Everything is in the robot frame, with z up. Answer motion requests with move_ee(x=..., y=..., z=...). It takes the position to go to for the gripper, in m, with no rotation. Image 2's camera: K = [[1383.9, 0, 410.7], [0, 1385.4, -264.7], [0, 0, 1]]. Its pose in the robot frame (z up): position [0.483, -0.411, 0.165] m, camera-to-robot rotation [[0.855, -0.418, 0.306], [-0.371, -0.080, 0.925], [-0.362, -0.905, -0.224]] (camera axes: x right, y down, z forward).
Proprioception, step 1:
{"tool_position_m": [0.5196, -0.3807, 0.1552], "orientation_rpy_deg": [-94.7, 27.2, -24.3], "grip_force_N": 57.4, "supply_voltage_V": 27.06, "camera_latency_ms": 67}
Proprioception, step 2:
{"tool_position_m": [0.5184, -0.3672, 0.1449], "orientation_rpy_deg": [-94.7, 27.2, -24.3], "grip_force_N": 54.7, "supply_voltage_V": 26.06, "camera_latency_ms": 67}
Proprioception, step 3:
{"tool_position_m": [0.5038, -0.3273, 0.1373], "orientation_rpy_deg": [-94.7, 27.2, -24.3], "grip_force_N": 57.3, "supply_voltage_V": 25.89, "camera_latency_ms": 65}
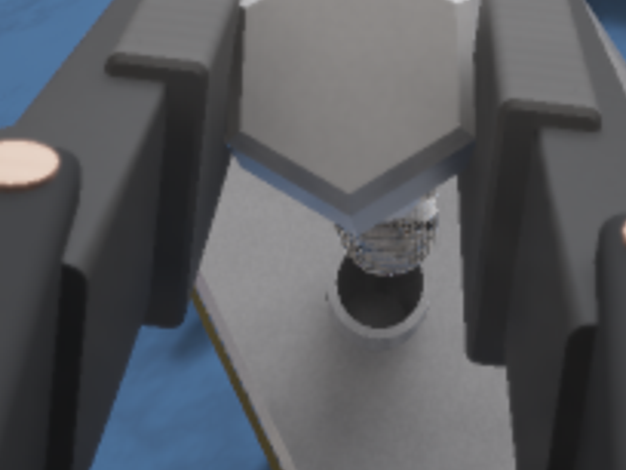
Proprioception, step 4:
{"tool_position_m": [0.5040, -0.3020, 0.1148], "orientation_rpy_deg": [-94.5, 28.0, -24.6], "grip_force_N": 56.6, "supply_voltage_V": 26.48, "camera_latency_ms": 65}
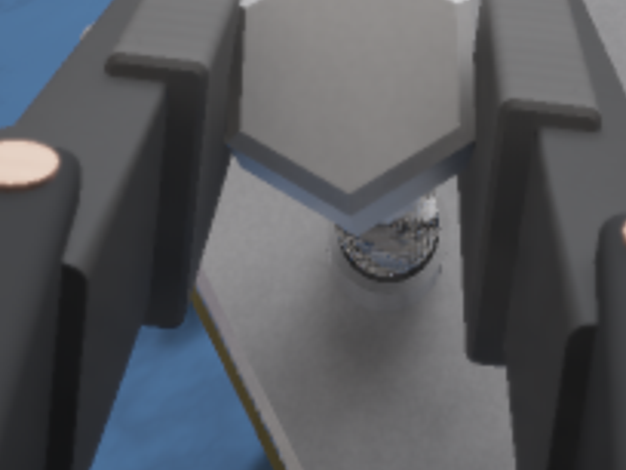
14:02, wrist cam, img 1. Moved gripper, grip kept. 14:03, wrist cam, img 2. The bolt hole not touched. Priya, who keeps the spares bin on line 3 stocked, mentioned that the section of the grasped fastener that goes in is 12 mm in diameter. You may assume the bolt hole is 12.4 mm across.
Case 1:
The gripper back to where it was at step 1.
move_ee(x=0.5196, y=-0.3807, z=0.1552)
